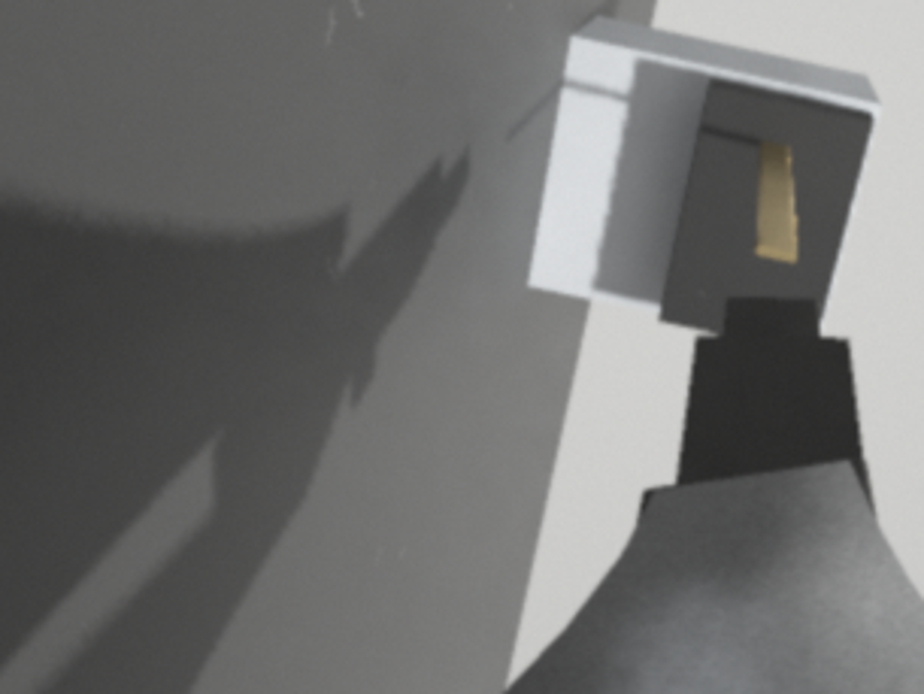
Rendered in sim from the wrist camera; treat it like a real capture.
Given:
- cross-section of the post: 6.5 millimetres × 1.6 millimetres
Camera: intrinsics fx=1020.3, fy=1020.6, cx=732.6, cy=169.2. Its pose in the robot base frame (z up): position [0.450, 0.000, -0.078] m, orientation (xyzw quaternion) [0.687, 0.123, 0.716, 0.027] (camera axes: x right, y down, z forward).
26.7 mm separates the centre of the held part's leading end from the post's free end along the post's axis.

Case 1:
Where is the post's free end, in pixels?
(776, 253)
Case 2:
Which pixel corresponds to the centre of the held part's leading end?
(772, 319)
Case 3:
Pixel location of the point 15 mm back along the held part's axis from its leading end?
(771, 388)
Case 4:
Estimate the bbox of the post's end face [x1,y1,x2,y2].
[755, 244, 798, 262]
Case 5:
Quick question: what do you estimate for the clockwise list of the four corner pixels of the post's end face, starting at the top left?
(757, 244), (798, 253), (795, 262), (755, 254)
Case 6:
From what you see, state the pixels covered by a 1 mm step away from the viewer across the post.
6.1
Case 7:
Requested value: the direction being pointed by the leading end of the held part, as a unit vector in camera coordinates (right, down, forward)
[0.04, -0.39, 0.92]
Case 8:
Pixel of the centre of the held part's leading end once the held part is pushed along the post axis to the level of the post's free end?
(771, 247)
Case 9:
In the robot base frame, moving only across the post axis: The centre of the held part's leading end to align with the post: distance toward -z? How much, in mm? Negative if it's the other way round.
-1.0
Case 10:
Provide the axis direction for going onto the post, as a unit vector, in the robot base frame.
[0.91, 0.41, 0.00]
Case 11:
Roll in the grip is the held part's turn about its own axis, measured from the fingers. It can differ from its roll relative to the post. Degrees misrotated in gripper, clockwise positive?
+10.9°
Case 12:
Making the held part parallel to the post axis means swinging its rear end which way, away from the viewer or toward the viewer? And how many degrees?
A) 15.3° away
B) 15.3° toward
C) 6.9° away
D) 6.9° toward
D
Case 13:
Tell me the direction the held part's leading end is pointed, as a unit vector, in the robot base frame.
[0.86, 0.51, -0.02]
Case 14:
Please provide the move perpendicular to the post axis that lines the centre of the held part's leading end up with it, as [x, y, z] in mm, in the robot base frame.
[0.3, -0.7, 1.0]
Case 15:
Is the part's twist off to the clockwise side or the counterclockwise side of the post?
counterclockwise
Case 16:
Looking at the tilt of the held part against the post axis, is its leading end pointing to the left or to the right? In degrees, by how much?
Right, 0.5°
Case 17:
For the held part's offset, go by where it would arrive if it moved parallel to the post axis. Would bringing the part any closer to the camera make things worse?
Yes
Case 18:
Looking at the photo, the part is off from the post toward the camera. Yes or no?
Yes
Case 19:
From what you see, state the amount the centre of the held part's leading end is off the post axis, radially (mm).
1.2 mm
